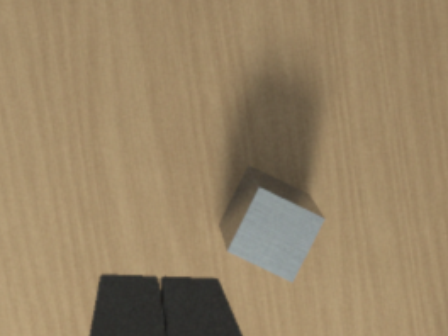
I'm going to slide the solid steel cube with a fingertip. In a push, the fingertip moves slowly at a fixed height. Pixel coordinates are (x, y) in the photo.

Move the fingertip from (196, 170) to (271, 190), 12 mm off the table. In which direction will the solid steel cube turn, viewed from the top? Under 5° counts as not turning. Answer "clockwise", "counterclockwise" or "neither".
clockwise
